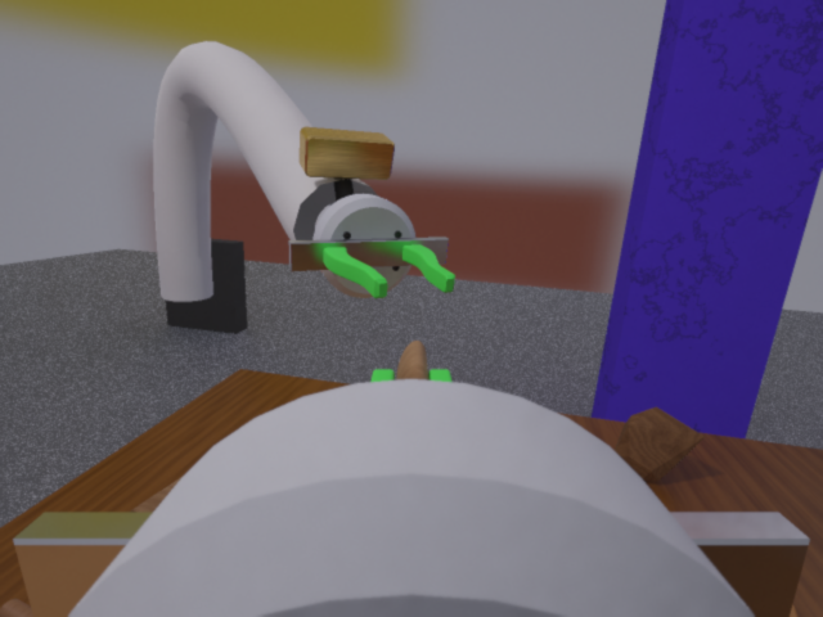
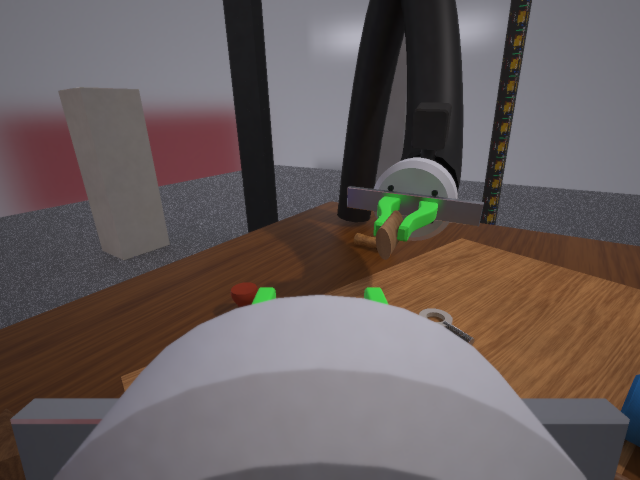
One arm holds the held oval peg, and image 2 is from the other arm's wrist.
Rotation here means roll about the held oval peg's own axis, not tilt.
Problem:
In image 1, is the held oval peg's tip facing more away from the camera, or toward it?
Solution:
away
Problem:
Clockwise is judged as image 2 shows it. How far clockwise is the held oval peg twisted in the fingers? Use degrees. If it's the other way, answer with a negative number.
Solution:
-12
